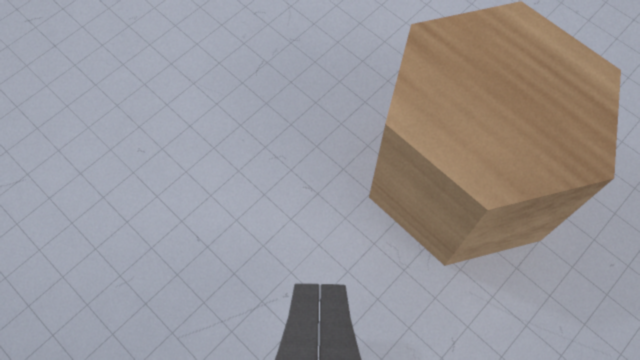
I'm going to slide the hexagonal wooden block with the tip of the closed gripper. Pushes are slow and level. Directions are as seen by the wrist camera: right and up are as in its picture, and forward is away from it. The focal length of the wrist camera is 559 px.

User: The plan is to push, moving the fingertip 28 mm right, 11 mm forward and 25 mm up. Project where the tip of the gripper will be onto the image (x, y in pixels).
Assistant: (440, 177)

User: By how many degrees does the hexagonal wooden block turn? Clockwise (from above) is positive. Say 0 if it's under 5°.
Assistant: 0

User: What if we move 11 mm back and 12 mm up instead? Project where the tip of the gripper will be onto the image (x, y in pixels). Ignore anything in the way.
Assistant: (319, 245)

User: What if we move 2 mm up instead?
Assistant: (320, 287)
